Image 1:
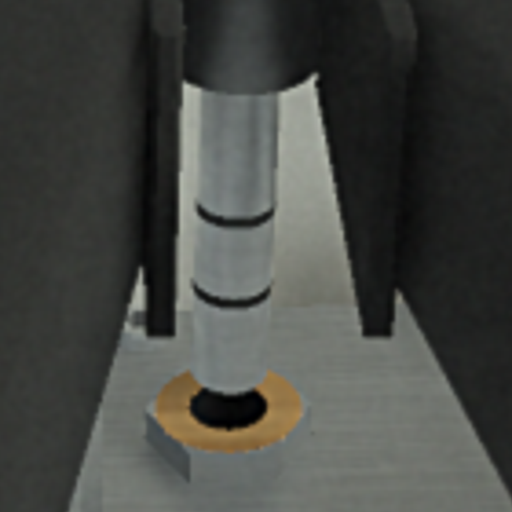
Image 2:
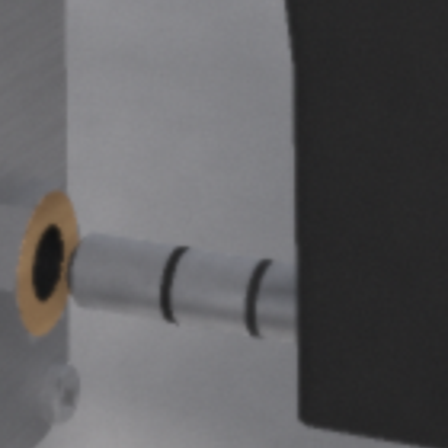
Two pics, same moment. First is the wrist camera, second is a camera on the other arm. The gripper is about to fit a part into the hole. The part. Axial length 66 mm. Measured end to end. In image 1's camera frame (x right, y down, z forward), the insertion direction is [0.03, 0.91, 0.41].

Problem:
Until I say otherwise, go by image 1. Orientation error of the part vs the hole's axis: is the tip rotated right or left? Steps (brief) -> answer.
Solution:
Tip at (228, 378)
30 mm back along its center line: (241, 57)
If it were straight, that would be at (223, 57)
The difference has a component of 17.8 px right
At about 12.97 px/mm, that's 17.8 / 12.97 = 1.4 mm
Its back end leans asin(1.4 / 30) = 3° that way, so its tip points left
Final answer: left
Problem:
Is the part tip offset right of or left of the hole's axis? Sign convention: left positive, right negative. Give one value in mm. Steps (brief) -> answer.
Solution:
Tip at (228, 378), hole at (228, 406)
Gap along the axis ≈ 2.8 mm
Pushed straight in, it lands at (228, 406)
Its miss has a component of 0.3 px right
Scale that way ≈ 12.0 px/mm
Offset = 0.3 / 12.0 = 0.0 mm
Final answer: 0.0
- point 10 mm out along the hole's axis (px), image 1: (226, 305)
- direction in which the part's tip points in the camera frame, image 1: [-0.02, 0.91, 0.41]
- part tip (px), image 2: (78, 268)
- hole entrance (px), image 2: (47, 263)
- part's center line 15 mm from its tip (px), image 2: (243, 295)
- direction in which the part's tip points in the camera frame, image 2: [-0.91, -0.10, 0.40]
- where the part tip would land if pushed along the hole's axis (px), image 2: (47, 263)
